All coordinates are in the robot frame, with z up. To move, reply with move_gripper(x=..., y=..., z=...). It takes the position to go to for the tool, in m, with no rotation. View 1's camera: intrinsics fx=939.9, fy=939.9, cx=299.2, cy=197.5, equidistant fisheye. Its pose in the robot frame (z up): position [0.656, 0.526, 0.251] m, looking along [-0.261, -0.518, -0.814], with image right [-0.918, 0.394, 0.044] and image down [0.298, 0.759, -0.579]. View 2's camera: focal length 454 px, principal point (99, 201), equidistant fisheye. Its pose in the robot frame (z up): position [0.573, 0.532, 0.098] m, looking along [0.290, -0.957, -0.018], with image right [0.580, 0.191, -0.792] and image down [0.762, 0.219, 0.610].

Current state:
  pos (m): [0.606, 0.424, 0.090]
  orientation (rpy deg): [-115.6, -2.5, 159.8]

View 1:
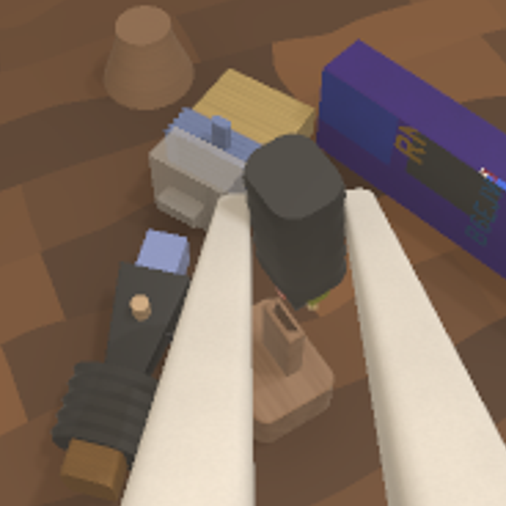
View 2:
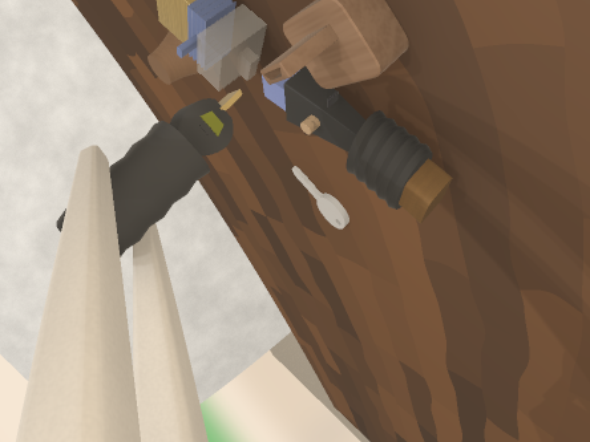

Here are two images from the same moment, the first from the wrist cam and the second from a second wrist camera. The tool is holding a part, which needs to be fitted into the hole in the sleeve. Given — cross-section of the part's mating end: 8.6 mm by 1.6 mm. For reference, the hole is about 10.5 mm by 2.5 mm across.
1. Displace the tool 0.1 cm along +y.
move_gripper(x=0.606, y=0.425, z=0.090)
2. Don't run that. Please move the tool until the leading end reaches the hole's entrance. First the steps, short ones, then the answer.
Now at [0.606, 0.424, 0.090]
Move by [0.003, -0.004, -0.015]
x: 0.606 + 0.003 = 0.609
y: 0.424 - 0.004 = 0.420
z: 0.090 - 0.015 = 0.075
Final answer: move_gripper(x=0.609, y=0.420, z=0.075)
